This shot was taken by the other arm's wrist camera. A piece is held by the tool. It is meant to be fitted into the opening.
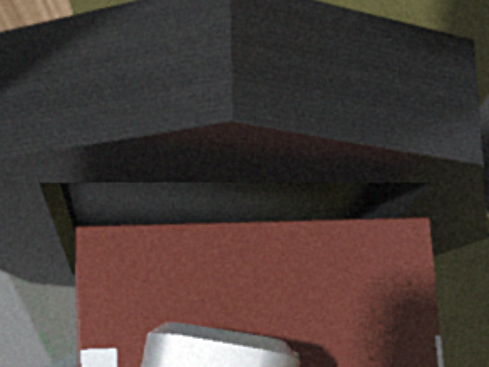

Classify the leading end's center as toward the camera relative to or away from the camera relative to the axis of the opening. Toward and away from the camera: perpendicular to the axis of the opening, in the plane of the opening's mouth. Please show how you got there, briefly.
Leading end at (224, 261), opening at (219, 237)
Gap along the axis ≈ 4.4 mm
Pushed straight in, it lands at (224, 233)
Its miss has a component of 4.5 px toward the camera
Scale that way ≈ 1.85 px/mm
Offset = 4.5 / 1.85 = 2.4 mm
Answer: Toward

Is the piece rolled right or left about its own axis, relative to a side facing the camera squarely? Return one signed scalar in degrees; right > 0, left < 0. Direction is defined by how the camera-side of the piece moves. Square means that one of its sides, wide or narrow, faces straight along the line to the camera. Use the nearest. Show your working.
Across its leading end, its midline runs from (75, 266) to (369, 257)
Square to the camera, that would run from (78, 271) to (376, 250)
So it's rolled about 11° right
Answer: 11

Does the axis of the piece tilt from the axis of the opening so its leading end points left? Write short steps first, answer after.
Leading end at (224, 261)
10 mm back along its center line: (228, 327)
If it were straight, that would be at (225, 327)
The difference has a component of 3.2 px right
At about 6.82 px/mm, that's 3.2 / 6.82 = 0.5 mm
Its tail end leans asin(0.5 / 10) = 3° that way, so its leading end points left
Answer: Yes

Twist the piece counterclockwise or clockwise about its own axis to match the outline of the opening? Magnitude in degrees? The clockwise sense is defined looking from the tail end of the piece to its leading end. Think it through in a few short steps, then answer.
Across its leading end, its midline runs from (75, 266) to (369, 257)
Matched to the opening, that would run from (76, 268) to (372, 254)
So it's rolled about 5° clockwise
Answer: Counterclockwise, 5°

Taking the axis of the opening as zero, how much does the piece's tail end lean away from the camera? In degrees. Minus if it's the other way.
2

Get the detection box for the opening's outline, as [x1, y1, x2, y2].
[56, 188, 410, 272]

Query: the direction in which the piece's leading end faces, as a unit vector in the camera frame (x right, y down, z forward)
[-0.05, -0.99, 0.14]

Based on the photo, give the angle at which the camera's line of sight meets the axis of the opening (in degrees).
74°

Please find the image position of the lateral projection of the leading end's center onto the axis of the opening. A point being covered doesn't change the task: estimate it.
(219, 265)
